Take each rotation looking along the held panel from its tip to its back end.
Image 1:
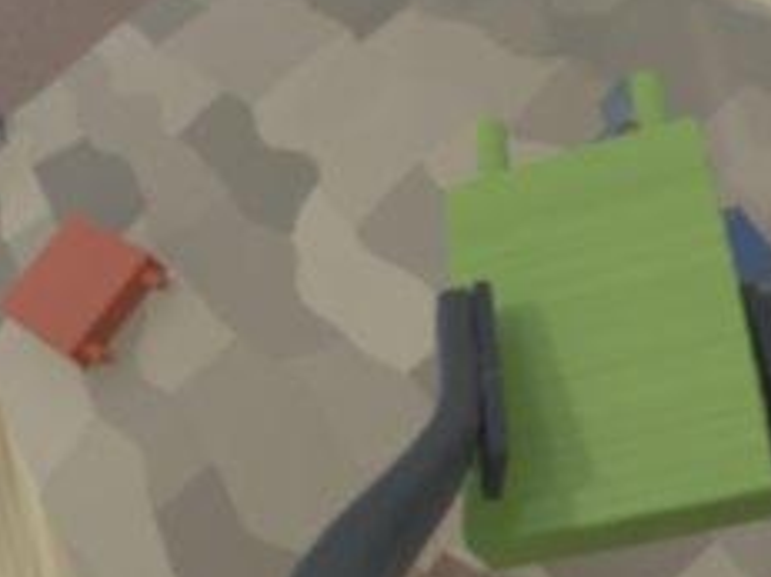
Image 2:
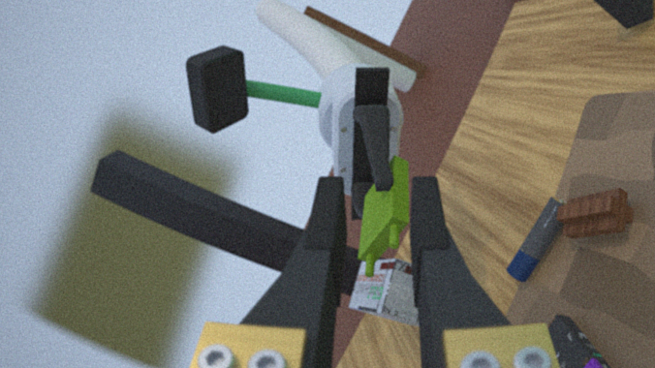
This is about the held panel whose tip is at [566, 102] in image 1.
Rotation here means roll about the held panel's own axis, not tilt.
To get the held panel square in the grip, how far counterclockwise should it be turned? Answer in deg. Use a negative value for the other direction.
25.9
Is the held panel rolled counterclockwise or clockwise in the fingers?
clockwise
